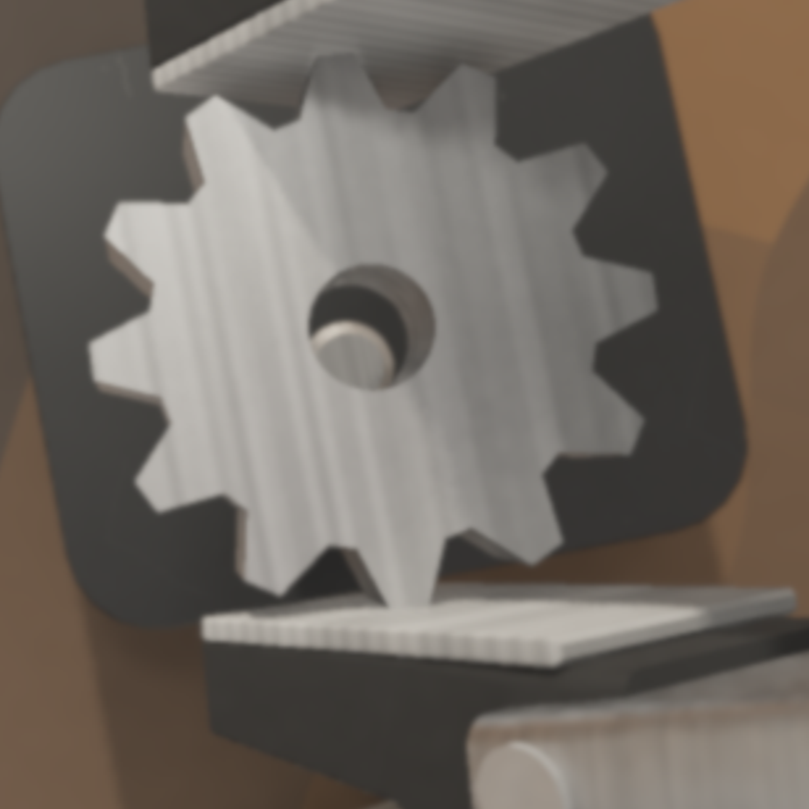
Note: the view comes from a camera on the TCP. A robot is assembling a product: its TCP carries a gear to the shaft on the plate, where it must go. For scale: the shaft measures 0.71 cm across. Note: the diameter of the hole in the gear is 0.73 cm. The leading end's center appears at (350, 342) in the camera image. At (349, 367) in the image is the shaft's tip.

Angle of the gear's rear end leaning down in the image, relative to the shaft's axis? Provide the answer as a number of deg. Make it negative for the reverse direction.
0
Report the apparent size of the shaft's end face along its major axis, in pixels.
70 px
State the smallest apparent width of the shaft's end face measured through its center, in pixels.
69 px
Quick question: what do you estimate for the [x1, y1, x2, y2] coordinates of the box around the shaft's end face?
[314, 332, 383, 402]
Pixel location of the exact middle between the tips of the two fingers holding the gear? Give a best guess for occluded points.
(296, 349)
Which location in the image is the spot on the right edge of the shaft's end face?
(384, 367)
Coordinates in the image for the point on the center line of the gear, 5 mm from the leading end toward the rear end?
(362, 333)
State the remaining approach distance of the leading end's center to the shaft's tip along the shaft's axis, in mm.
Hard to tell from nearly end-on: about 16 to 27 mm. A look from the side would help.
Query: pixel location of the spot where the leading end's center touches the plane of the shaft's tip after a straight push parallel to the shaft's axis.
(309, 368)
